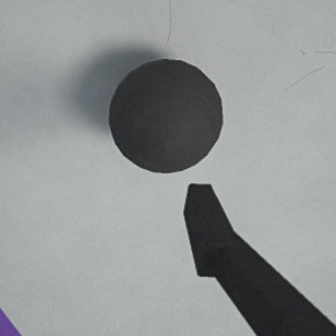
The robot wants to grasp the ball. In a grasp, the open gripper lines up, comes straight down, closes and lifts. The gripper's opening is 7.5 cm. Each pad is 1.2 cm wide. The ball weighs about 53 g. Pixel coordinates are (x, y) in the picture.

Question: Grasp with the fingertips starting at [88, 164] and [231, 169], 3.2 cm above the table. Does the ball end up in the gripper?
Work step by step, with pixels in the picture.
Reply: Way in: clear.
The fingers overlap it by 1.3 cm from their tips.
They only catch its edge, so the first finger pushes it aside.
Answer: No.
